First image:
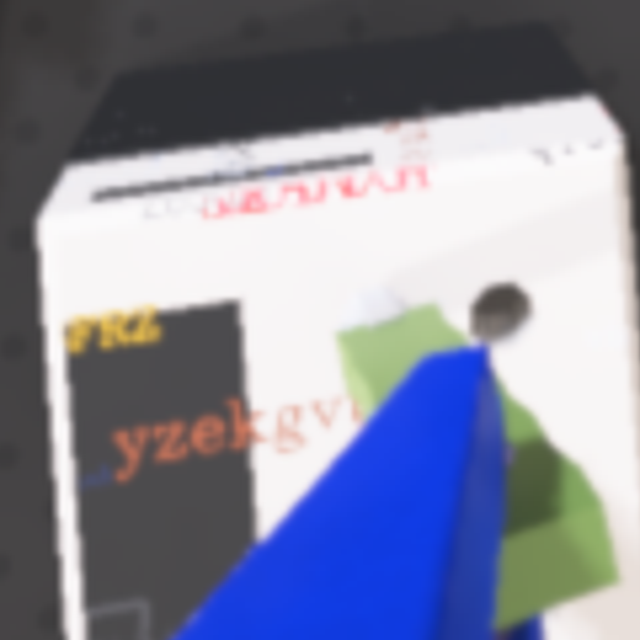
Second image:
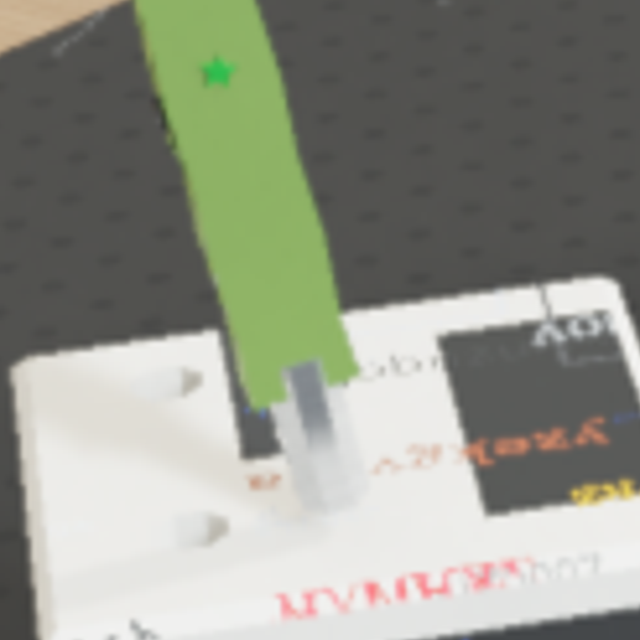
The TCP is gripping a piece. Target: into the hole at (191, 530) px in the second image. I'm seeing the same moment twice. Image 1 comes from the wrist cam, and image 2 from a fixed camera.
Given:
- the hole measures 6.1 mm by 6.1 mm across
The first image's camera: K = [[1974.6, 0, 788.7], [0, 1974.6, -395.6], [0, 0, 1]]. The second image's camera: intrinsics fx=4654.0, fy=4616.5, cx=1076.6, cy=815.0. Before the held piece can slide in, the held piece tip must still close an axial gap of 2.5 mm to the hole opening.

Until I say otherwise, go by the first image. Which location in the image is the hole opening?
[502, 316]
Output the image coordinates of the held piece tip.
[373, 319]
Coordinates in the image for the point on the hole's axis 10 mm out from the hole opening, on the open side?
[512, 349]
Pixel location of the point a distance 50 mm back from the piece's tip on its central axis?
[472, 463]
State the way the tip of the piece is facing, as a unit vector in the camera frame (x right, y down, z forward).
[-0.33, 0.15, 0.93]
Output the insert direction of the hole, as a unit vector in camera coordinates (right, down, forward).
[-0.23, 0.06, 0.97]
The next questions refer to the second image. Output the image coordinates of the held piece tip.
[334, 494]
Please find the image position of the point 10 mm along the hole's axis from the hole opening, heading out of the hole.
[172, 420]
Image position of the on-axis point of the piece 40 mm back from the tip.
[210, 60]
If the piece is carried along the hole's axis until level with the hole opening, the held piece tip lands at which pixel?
[338, 521]
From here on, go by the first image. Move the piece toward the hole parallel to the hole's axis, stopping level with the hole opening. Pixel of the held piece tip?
[373, 311]
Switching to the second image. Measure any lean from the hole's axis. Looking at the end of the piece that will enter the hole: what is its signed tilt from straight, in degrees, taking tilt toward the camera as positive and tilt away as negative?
-4.8°
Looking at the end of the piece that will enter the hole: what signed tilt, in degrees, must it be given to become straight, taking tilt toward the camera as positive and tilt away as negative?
4.8°
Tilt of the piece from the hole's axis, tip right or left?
right
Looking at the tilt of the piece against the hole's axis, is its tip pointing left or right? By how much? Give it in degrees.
right, 6.3 degrees
